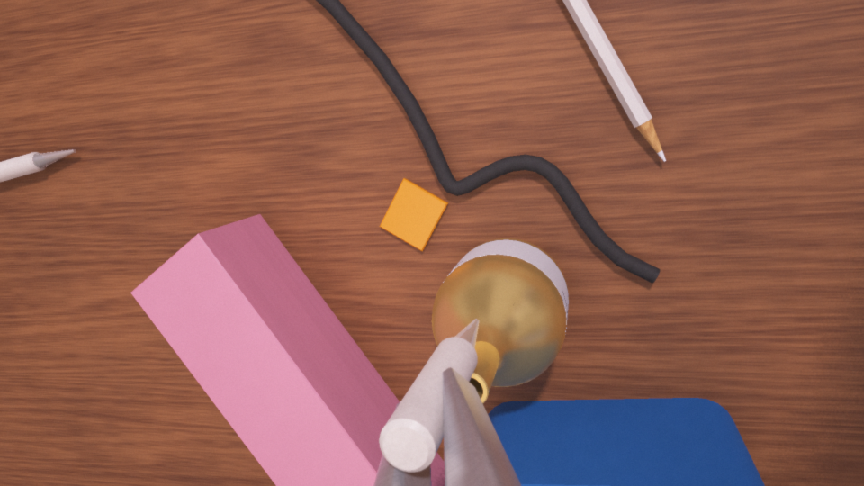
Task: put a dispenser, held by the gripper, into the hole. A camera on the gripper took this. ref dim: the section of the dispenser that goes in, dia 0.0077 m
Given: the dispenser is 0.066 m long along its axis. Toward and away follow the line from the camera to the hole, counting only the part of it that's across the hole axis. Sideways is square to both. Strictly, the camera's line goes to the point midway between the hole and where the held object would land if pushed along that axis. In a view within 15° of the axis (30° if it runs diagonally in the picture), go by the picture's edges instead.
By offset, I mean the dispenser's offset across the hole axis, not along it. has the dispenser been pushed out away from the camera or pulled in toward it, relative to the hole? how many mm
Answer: pulled in toward the camera, 26.8 mm
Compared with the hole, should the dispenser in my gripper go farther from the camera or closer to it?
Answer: It should go farther from the camera.
